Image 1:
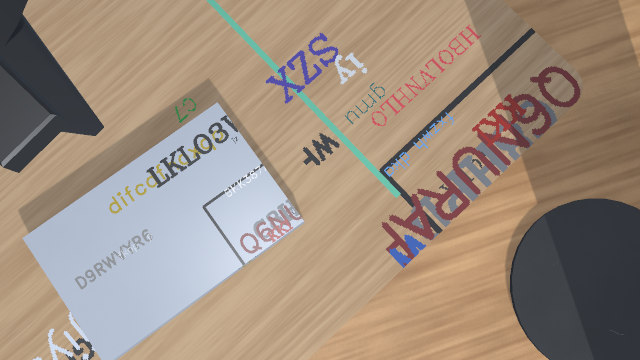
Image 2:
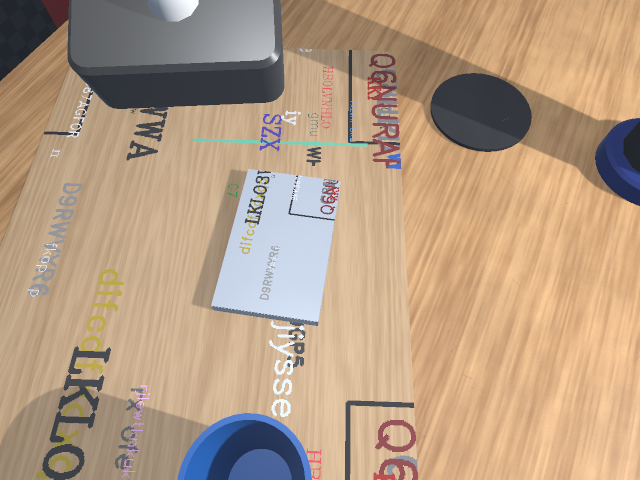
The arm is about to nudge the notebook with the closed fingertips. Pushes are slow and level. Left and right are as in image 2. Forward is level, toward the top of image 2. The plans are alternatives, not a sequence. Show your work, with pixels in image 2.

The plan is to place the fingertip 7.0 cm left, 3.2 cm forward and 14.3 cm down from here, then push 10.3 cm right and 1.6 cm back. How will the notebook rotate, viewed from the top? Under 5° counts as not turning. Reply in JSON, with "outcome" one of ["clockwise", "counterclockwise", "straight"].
Center of mass: (280, 242)
Path: (191, 184) to (306, 199)
Looking along the push, its line passes 4.4 cm left of the center of mass.
Pushing on the left turns it clockwise.
Answer: {"outcome": "clockwise"}

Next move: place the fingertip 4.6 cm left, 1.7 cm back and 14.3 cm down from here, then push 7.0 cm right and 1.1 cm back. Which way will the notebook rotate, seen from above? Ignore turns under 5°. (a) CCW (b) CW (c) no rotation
Center of mass: (280, 242)
Path: (213, 232) to (295, 243)
The line of the push goes through the center of mass.
That leaves almost no lever to turn it.
Answer: c

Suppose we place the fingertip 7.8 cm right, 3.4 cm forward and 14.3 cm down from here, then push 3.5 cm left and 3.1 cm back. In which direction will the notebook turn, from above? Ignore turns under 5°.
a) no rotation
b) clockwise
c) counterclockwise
Center of mass: (280, 242)
Path: (357, 183) to (318, 213)
The line of the push goes through the center of mass.
The fingertip meets that side 51° from head-on, so it slides along it, and the force ends up right of the center of mass.
That turns it counterclockwise.
Answer: c

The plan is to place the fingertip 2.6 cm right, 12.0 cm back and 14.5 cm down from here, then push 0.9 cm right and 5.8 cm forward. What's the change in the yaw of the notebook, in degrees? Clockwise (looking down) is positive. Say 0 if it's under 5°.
Center of mass: (280, 242)
Path: (296, 356) to (308, 283)
Looking along the push, its line passes 2.9 cm right of the center of mass.
Pushing on the right turns it counterclockwise.
Answer: -13

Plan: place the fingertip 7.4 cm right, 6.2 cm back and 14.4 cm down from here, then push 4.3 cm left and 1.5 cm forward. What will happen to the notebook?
Center of mass: (280, 242)
Path: (357, 283) to (303, 266)
Looking along the push, its line passes 1.4 cm left of the center of mass.
Pushing on the left turns it clockwise.
Answer: It slides, and turns clockwise by about 10° (seen from above).

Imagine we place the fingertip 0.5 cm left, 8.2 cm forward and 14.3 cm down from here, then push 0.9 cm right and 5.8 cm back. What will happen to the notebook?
Center of mass: (280, 242)
Path: (267, 140) to (274, 192)
Looking along the push, its line passes 0.1 cm left of the center of mass.
That leaves almost no lever to turn it.
Answer: It slides along with almost no turn.
